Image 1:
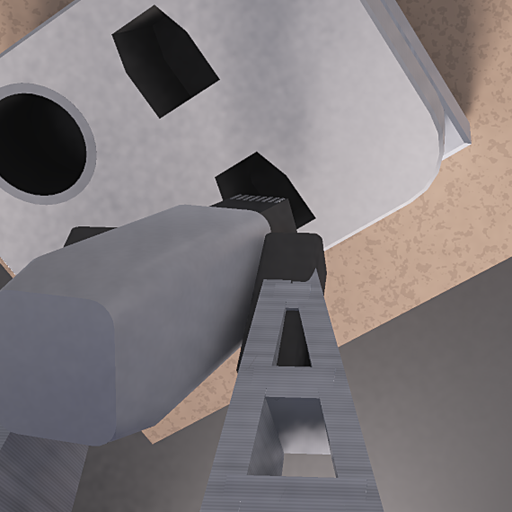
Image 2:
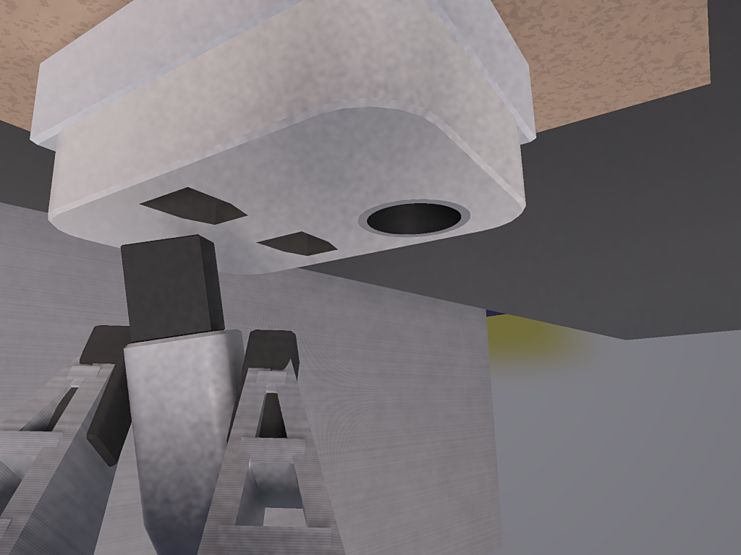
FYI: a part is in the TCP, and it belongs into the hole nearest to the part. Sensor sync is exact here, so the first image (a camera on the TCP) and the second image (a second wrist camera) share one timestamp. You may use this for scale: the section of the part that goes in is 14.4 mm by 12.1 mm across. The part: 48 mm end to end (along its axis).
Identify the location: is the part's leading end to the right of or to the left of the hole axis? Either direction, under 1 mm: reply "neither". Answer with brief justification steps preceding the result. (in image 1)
Tip at (263, 239), hole at (261, 200)
Gap along the axis ≈ 7.9 mm
Pushed straight in, it lands at (275, 221)
Its miss has a component of 12.9 px to the right
Scale that way ≈ 5.71 px/mm
Offset = 12.9 / 5.71 = 2.3 mm
So: Right
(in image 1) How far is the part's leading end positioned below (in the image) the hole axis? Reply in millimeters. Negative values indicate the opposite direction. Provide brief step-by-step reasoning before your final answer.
Tip at (263, 239), hole at (261, 200)
Gap along the axis ≈ 7.9 mm
Pushed straight in, it lands at (275, 221)
Its miss has a component of 20.9 px toward the bottom of the picture
Scale that way ≈ 5.42 px/mm
Offset = 20.9 / 5.42 = 3.9 mm
So: 3.9
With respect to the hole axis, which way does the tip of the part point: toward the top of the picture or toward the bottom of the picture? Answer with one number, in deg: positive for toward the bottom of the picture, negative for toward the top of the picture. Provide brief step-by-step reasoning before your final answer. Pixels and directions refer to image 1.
Tip at (263, 239)
30 mm back along its center line: (161, 301)
If it were straight, that would be at (193, 340)
The difference has a component of 35.7 px toward the top of the picture
At about 7.52 px/mm, that's 35.7 / 7.52 = 4.7 mm
Its back end leans asin(4.7 / 30) = 9° that way, so its tip points toward the bottom of the picture
So: 9
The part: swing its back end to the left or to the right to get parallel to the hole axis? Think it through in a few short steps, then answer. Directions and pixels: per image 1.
Tip at (263, 239)
30 mm back along its center line: (161, 301)
If it were straight, that would be at (193, 340)
The difference has a component of 30.3 px to the left
At about 8.25 px/mm, that's 30.3 / 8.25 = 3.7 mm
Its back end leans asin(3.7 / 30) = 7° that way, so its tip points to the right
So: Right
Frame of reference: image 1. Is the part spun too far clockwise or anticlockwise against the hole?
clockwise
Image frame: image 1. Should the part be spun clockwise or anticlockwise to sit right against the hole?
anticlockwise
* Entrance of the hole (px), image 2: (199, 208)
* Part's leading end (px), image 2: (175, 245)
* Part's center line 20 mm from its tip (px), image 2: (190, 364)
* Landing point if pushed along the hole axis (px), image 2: (178, 201)
